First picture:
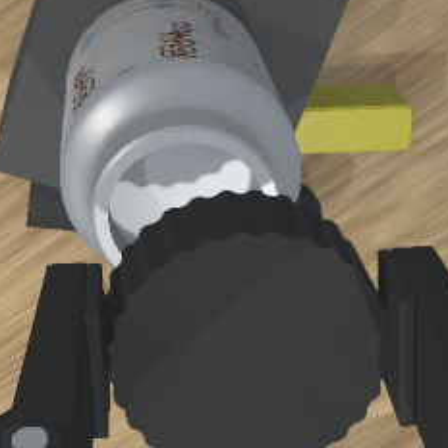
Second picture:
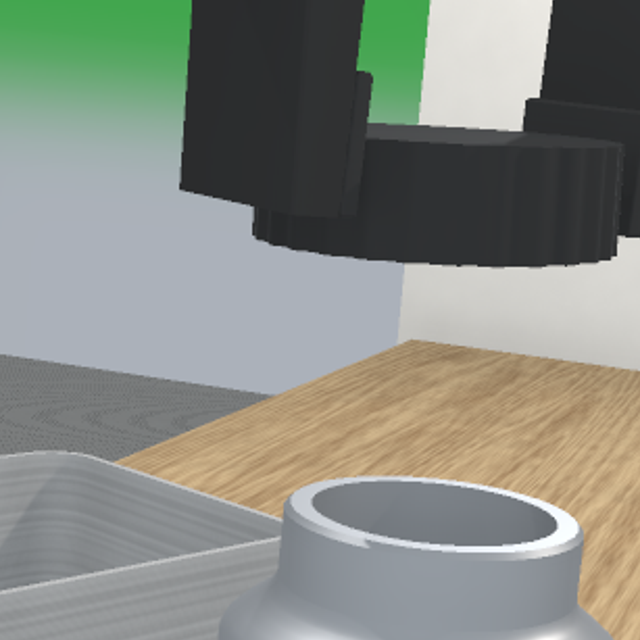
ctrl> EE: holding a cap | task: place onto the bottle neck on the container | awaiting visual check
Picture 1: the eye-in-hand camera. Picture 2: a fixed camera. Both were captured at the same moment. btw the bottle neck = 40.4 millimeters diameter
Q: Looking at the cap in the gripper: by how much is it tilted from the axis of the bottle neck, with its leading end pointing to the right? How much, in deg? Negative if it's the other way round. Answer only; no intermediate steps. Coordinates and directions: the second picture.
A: 2

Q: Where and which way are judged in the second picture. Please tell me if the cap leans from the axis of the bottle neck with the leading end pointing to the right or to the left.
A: right

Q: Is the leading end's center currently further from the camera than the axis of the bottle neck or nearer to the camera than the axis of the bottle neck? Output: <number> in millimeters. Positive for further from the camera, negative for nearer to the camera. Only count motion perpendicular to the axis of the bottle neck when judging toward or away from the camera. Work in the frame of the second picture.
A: -4.5

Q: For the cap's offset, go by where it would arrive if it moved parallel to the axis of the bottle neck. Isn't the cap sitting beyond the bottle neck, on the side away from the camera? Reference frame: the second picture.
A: No

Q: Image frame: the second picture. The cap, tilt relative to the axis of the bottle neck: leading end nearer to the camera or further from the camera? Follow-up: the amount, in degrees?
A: further, 1°
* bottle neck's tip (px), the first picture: (186, 215)
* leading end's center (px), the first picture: (235, 308)
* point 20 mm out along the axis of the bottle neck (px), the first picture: (195, 266)
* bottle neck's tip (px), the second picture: (434, 511)
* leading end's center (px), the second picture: (434, 243)
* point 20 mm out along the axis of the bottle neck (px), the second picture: (449, 364)
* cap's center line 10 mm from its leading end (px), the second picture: (439, 165)
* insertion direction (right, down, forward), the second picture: [-0.10, 0.99, 0.13]
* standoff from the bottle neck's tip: 36.3 mm
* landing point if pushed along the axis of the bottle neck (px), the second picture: (407, 517)
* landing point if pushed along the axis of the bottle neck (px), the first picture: (213, 209)
